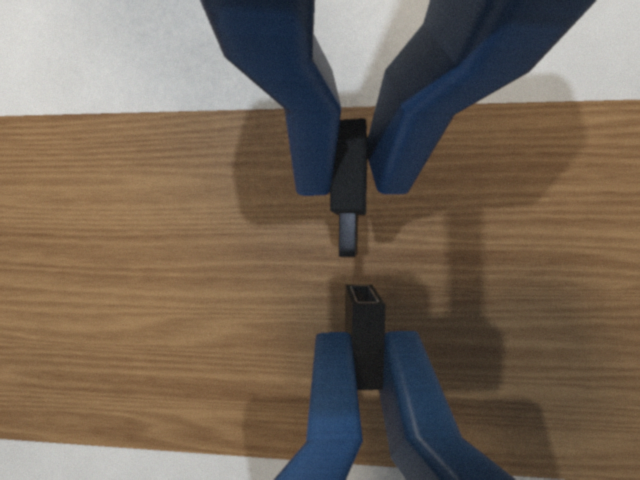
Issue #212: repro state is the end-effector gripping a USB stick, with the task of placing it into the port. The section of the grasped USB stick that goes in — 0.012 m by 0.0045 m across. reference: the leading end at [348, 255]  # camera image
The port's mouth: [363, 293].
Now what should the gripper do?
Swing the USB stick's tail end 7° to the near side, pivoting on its leading end. Roll it 12° counterclockwise, as seen from its tail end. Move the USB stick 4 mm right and 2 mm to the near side. Then guide it straight in.

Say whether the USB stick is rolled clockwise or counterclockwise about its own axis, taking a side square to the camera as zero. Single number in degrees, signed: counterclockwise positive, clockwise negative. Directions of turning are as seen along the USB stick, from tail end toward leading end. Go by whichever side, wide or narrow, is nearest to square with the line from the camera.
-5

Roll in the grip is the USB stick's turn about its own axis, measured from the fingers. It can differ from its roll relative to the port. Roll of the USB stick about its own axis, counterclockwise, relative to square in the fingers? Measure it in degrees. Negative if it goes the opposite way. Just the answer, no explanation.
-17

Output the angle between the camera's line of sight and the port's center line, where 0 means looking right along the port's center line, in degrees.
70

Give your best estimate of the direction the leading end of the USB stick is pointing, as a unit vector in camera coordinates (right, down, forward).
[-0.02, 1.00, 0.03]

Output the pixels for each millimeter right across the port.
3.6

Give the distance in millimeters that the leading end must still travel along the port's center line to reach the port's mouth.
10 mm

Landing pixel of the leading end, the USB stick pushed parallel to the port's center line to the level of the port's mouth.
[348, 290]

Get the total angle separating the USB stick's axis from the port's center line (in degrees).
7
